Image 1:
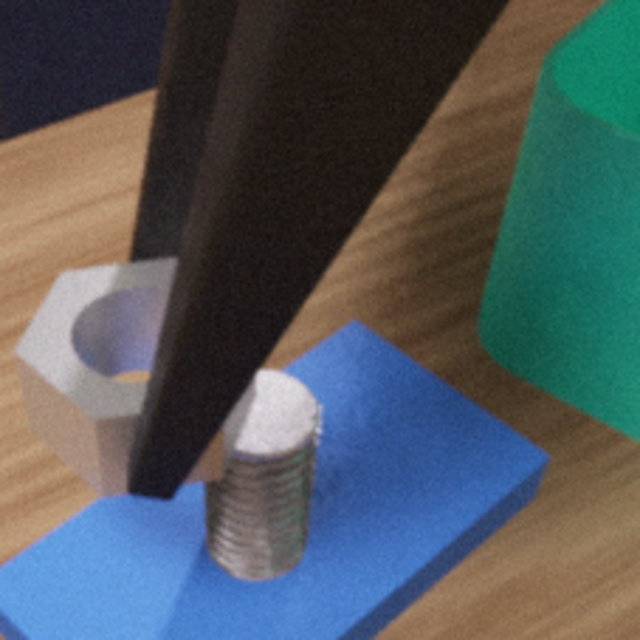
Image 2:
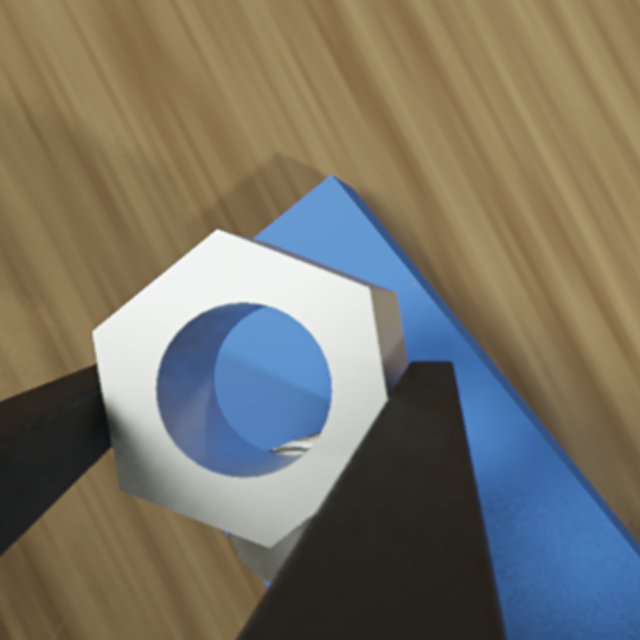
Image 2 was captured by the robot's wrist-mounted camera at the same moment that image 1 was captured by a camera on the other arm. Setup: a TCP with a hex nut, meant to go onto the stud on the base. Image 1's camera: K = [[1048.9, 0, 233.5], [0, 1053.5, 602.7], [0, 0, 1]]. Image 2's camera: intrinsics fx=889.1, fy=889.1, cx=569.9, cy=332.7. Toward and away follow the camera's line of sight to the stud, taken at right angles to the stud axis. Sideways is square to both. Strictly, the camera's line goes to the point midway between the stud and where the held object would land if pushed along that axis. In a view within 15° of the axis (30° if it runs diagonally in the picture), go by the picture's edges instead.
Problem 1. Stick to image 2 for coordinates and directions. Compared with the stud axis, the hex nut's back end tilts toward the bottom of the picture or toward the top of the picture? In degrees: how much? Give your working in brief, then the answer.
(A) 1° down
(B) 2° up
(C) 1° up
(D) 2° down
Leading end at (290, 379)
20 mm back along its center line: (244, 389)
If it were straight, that would be at (241, 385)
The difference has a component of 4.9 px toward the bottom of the picture
At about 7.22 px/mm, that's 4.9 / 7.22 = 0.7 mm
Its back end leans asin(0.7 / 20) = 2° that way, so its leading end points toward the top of the picture
Answer: D

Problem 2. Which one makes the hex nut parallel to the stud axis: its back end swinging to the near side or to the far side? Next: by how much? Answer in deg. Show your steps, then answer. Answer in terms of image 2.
If it were straight, the hex nut would be seen about 19° from end-on
It's seen about 18° from end-on
Its back end leans 19 - 18 = 1° to the near side, so its leading end points to the far side
Answer: 1° to the far side

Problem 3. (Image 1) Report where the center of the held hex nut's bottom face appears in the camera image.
(144, 415)

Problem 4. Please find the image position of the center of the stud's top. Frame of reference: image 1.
(260, 410)

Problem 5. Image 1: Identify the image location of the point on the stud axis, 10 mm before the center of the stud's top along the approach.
(261, 373)

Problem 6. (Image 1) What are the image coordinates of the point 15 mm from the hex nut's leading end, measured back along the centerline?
(141, 356)

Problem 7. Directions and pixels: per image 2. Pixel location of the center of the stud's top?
(294, 518)

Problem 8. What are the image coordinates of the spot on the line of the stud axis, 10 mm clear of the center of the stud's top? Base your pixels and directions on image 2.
(271, 531)

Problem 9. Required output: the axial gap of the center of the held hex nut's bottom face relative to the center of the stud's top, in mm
0.9

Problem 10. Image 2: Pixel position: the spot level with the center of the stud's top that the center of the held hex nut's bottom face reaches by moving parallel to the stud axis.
(292, 378)

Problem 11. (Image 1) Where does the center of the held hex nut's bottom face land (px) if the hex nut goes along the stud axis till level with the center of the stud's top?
(145, 418)
